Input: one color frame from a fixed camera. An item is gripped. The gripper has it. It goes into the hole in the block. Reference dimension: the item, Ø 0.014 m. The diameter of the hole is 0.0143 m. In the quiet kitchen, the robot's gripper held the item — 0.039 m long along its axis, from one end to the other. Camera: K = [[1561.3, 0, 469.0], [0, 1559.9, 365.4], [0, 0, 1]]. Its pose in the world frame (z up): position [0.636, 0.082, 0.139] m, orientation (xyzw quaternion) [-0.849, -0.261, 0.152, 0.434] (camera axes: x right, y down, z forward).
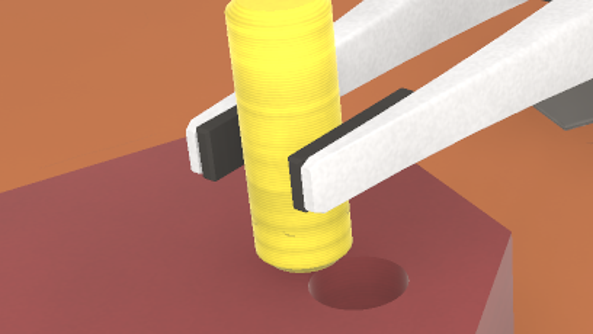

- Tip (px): (305, 253)
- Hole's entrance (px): (358, 282)
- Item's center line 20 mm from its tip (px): (291, 129)
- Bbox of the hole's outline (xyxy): [308, 256, 408, 310]
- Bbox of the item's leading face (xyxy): [268, 234, 341, 272]
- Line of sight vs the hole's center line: 58 degrees
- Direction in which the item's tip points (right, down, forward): [0.03, 0.81, 0.58]
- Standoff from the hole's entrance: 1.2 mm
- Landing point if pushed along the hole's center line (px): (305, 260)

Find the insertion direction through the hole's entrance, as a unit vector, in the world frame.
[0.00, 0.00, -1.00]

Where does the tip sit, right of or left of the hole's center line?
Left

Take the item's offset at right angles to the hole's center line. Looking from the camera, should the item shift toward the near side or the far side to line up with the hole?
Near side

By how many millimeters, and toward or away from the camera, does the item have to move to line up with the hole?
7.5 mm toward the camera.
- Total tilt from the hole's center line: 0 degrees
